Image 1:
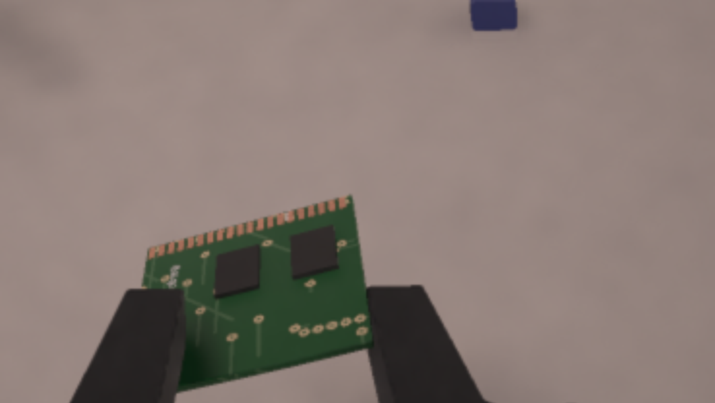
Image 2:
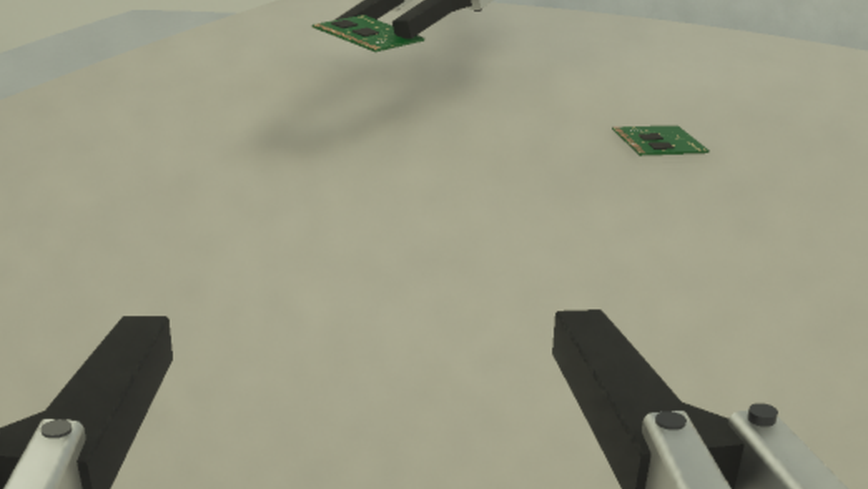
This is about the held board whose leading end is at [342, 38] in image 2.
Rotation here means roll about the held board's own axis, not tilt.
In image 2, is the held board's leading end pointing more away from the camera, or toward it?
toward

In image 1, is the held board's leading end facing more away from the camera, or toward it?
away

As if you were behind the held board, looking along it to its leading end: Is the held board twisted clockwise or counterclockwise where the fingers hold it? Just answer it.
counterclockwise

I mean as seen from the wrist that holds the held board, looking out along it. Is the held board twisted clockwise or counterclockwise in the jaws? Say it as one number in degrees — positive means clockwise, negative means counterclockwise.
-17

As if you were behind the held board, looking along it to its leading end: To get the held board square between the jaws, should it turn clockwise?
yes

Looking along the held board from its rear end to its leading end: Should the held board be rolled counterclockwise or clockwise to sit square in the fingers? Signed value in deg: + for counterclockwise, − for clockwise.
-17
